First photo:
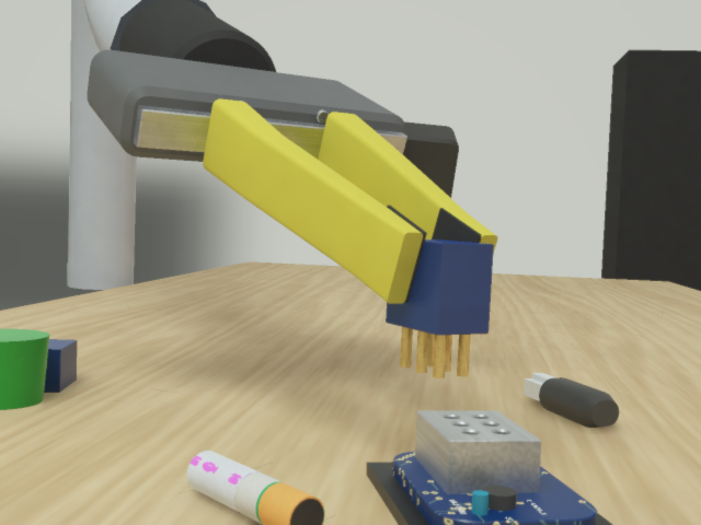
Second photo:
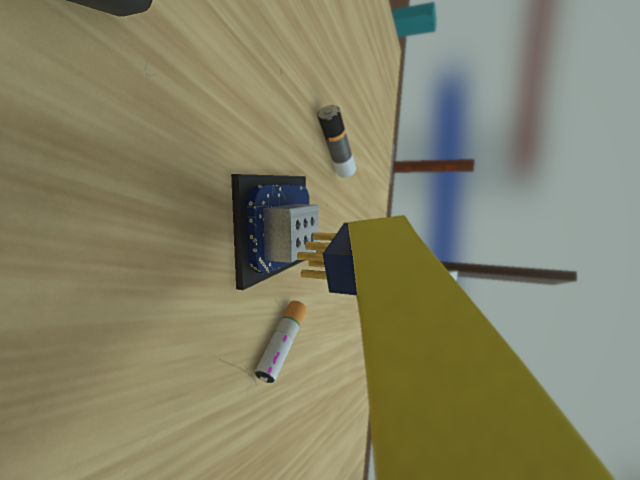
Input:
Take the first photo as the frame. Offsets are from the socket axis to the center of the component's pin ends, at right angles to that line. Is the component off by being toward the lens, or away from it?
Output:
Away from the lens, 16.9 mm.

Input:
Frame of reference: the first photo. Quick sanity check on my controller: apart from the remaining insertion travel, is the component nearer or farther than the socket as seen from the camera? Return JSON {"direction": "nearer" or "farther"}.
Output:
{"direction": "farther"}

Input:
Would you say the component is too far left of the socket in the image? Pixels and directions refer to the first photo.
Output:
Yes

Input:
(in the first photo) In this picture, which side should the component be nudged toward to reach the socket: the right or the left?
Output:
It should be nudged toward the right.
